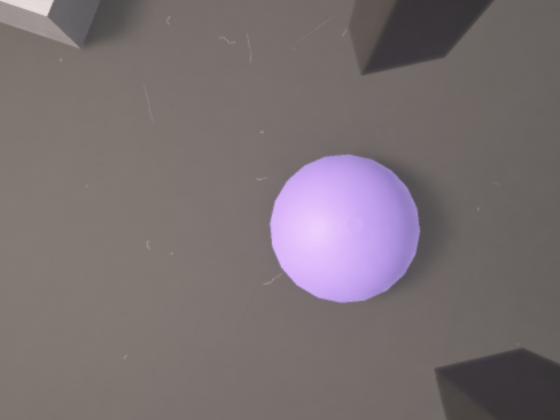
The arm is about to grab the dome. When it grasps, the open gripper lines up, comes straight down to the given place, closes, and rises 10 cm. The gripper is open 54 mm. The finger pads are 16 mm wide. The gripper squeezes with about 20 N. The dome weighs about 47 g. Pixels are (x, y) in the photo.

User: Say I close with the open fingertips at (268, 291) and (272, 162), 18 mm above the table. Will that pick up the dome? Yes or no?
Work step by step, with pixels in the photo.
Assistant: Way in: clear.
The fingers overlap it by 5 mm from their tips.
They only catch its edge, so the first finger pushes it aside.
Answer: No
